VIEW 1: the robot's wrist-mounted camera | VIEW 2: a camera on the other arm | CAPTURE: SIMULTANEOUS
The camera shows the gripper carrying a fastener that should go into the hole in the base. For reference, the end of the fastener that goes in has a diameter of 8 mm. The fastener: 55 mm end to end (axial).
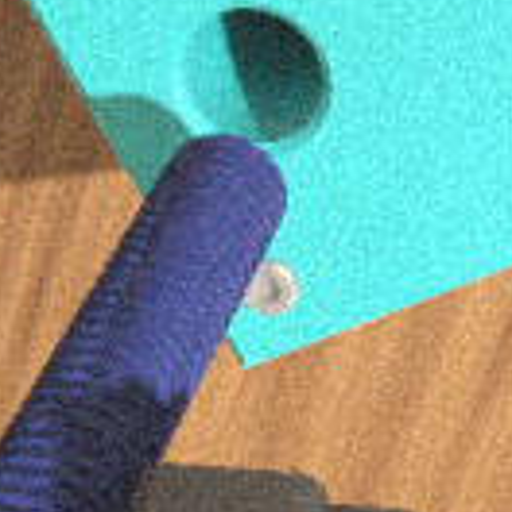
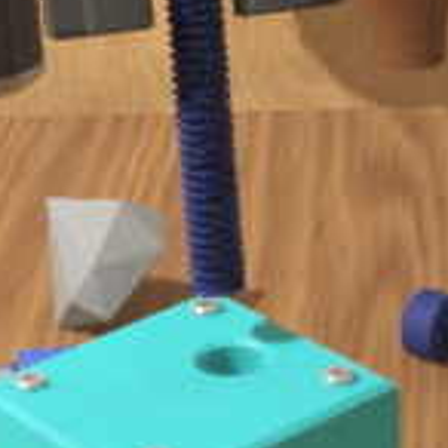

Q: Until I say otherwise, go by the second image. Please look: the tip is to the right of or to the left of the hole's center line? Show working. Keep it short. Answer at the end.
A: Tip at (218, 288), hole at (232, 357)
Gap along the axis ≈ 8.7 mm
Pushed straight in, it lands at (223, 344)
Its miss has a component of 8.5 px to the left
Scale that way ≈ 7.27 px/mm
Offset = 8.5 / 7.27 = 1.2 mm
Answer: Left
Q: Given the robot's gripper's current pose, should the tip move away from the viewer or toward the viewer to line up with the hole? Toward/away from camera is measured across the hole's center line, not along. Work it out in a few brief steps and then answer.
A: The second image: tip at (218, 288), hole at (232, 357)
The first image: tip at (228, 185), hole at (250, 79)
Let g be the gap along the axis, d the offset away from the second image's camera, and s the offset to the right in the second image
s ≈ -1.2 mm
In the second image it looks 9.5 mm out along the axis: 0.88 g + 0.47 d = 9.5
In the first image it looks 6.3 mm out along the axis: 0.41 g + 0.83 d + 0.39 s = 6.3
Solving: g = 8.7 mm, d = 3.8 mm
Answer: Toward
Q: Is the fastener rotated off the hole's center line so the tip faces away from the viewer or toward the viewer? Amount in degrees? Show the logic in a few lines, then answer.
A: If it were straight, the fastener would be seen about 64° from end-on
It's seen about 69° from end-on
Its tail end leans 69 - 64 = 5° away from the viewer, so its tip points toward the viewer
Answer: Toward, 5 degrees
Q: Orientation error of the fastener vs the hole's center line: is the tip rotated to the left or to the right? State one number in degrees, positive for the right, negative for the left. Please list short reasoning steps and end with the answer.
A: Tip at (218, 288)
30 mm back along its center line: (200, 77)
If it were straight, that would be at (201, 84)
The difference has a component of 0.7 px to the left
At about 7.6 px/mm, that's 0.7 / 7.6 = 0.1 mm
Its tail end leans asin(0.1 / 30) = 0° that way
Answer: 0
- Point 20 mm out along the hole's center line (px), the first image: (169, 193)
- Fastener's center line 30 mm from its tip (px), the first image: (84, 445)
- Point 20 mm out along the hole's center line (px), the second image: (222, 225)
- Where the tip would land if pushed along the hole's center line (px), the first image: (260, 137)
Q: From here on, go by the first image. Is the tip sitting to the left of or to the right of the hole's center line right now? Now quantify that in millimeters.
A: Right, 0.2 mm
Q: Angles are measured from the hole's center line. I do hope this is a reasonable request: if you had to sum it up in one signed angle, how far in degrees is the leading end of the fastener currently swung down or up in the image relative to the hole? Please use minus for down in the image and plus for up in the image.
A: +6°
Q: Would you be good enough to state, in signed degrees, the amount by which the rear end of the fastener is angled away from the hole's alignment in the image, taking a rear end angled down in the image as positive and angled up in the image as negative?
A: +6°
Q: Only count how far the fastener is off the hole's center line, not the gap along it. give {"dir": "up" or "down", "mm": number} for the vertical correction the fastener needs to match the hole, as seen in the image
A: {"dir": "up", "mm": 4.0}
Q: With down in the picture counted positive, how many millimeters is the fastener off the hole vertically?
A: 4.0 mm
